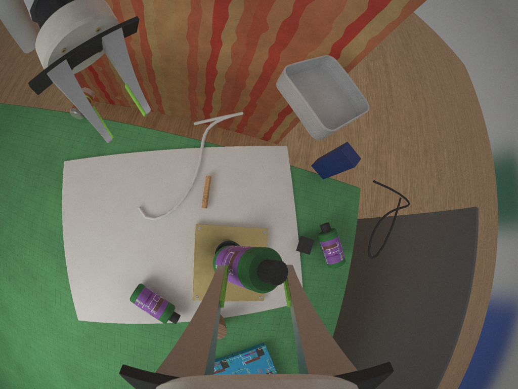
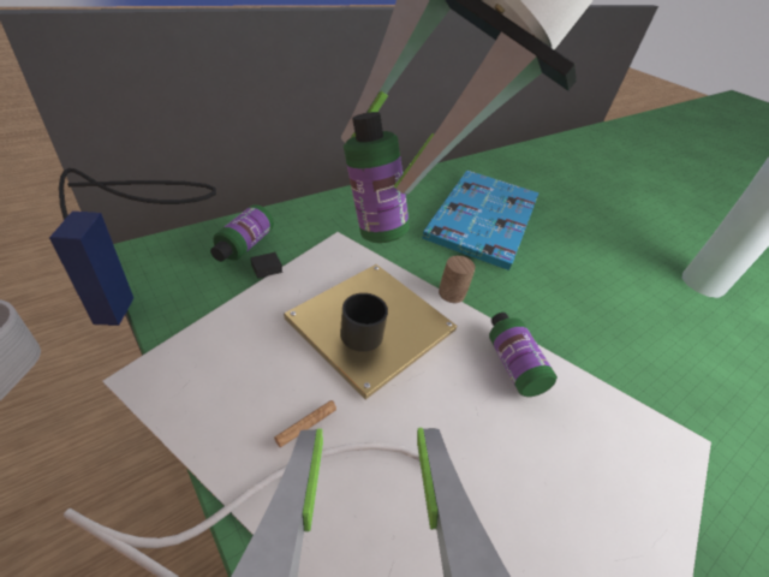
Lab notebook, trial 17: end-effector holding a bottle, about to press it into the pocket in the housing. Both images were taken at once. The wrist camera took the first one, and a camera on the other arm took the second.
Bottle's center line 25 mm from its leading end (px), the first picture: [241, 265]
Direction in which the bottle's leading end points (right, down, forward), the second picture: [0.16, 0.83, 0.54]
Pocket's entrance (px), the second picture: [365, 308]
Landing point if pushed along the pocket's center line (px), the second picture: [372, 319]
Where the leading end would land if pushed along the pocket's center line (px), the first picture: [220, 251]
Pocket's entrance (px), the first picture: [229, 254]
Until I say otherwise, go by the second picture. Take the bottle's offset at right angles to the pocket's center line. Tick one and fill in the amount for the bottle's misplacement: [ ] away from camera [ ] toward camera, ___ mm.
Toward camera, 9.7 mm
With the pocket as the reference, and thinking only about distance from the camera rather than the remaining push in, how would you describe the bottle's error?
Closer to the camera than the target
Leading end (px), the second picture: [385, 232]
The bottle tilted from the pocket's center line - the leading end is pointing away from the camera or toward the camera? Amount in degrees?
Toward, 8°
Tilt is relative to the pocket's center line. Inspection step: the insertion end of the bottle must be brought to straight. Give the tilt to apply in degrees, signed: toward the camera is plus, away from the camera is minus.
-8°
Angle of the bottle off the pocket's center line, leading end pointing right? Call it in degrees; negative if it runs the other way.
16
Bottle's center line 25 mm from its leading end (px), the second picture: [379, 195]
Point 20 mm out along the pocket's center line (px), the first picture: [231, 257]
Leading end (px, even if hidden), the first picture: [228, 262]
